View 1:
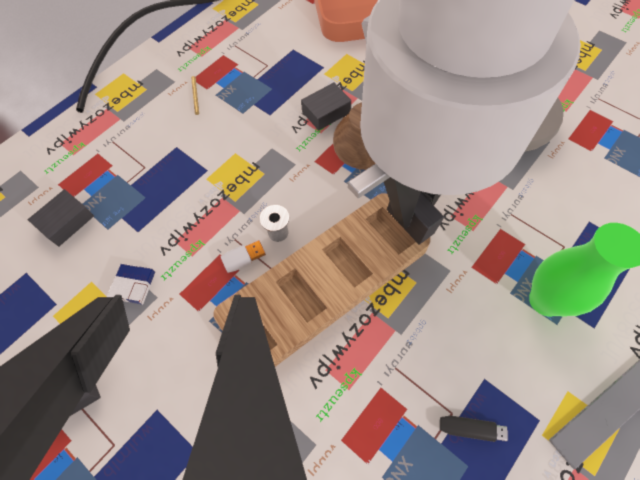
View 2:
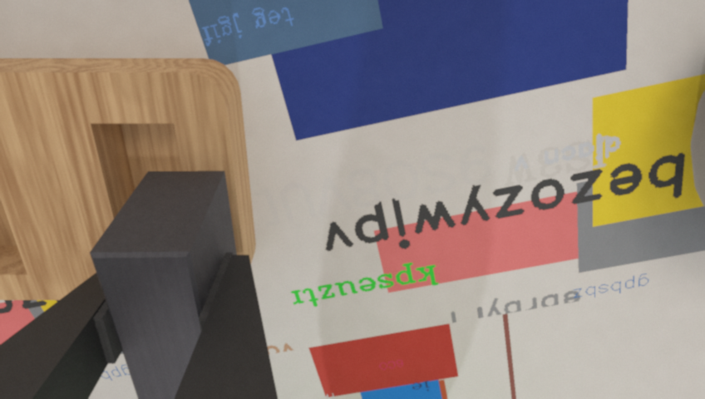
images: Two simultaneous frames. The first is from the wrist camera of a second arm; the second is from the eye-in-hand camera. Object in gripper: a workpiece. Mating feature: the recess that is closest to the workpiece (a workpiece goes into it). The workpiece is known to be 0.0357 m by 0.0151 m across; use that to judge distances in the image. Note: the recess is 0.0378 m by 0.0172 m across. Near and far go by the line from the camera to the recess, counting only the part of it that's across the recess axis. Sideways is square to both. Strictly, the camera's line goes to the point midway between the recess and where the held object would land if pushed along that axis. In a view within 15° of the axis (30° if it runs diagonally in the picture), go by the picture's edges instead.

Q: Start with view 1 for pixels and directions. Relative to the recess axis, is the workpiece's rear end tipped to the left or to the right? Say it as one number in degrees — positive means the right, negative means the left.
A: 4
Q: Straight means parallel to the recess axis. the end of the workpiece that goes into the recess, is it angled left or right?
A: left
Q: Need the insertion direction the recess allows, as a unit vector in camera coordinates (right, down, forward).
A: [0.03, 0.43, 0.90]
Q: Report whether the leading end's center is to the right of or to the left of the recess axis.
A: Right
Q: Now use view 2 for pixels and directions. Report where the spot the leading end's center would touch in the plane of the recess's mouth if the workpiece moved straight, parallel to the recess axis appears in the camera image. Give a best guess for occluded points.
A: (208, 227)
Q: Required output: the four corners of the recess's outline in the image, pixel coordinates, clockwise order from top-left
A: (90, 123), (173, 123), (198, 274), (127, 274)
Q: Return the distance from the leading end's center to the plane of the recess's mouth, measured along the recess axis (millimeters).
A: 6.7 mm
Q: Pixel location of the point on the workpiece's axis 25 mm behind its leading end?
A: (166, 327)
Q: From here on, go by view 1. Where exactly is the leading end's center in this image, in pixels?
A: (409, 222)
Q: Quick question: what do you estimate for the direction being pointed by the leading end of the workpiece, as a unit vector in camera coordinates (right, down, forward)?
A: [-0.02, 0.39, 0.92]
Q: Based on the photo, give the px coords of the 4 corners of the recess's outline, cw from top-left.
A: (365, 219), (382, 206), (416, 241), (398, 254)
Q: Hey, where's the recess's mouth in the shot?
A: (390, 230)
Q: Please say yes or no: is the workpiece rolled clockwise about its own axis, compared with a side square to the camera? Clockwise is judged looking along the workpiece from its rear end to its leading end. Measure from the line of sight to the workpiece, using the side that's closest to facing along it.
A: Yes
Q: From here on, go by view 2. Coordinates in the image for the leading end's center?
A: (200, 243)
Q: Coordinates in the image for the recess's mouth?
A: (148, 204)
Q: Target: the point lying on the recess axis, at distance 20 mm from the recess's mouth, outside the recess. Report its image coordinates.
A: (110, 253)
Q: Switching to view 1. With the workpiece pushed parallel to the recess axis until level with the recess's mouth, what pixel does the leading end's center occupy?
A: (408, 226)
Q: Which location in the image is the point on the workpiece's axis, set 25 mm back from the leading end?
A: (417, 205)
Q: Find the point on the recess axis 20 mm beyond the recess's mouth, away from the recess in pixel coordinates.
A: (393, 216)
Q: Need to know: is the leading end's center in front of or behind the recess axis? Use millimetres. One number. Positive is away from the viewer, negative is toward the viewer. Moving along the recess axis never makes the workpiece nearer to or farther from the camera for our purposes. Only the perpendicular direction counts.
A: 7.0
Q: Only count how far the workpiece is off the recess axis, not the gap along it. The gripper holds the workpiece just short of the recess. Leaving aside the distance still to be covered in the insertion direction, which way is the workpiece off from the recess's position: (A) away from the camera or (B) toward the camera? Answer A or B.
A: A
